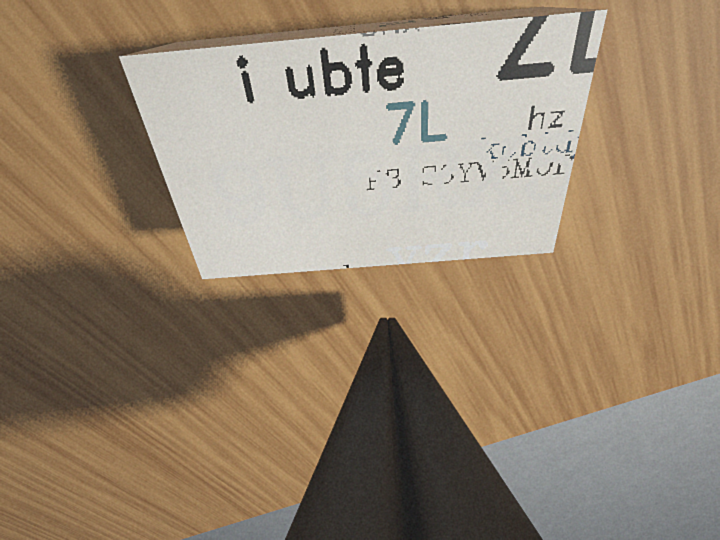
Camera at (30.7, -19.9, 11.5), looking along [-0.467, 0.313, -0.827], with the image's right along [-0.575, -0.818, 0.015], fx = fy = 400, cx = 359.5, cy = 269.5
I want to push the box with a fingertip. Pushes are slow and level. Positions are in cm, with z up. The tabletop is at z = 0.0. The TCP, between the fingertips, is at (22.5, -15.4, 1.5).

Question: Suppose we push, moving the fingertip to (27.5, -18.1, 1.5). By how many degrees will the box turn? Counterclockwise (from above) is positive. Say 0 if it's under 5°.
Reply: 0
